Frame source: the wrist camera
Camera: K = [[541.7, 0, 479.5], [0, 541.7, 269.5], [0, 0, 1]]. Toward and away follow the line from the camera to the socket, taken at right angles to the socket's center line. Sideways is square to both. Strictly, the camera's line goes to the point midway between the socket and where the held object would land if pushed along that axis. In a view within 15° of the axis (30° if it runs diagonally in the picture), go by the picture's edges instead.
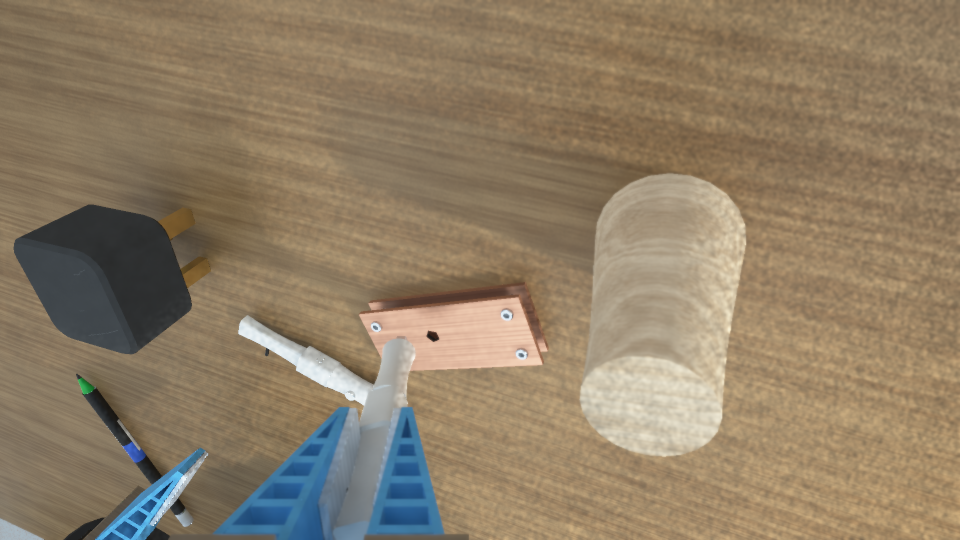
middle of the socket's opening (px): (432, 336)
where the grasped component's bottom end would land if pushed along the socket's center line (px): (413, 324)
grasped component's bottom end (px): (401, 340)
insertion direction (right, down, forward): [0.33, -0.52, 0.79]
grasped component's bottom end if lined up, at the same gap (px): (422, 352)
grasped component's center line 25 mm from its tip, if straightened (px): (364, 393)
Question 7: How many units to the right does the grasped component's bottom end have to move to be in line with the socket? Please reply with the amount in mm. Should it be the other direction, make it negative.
7.8
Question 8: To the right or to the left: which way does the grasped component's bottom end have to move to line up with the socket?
right
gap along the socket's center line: 8.8 mm
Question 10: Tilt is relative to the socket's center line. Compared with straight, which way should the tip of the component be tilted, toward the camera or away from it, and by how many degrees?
Toward the camera, 17°
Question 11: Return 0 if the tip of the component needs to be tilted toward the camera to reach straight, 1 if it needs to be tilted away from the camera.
0
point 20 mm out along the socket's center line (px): (407, 375)
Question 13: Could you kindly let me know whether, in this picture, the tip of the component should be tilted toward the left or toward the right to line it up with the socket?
The tip should be tilted toward the right.
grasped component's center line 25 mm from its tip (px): (390, 387)
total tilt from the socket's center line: 21°
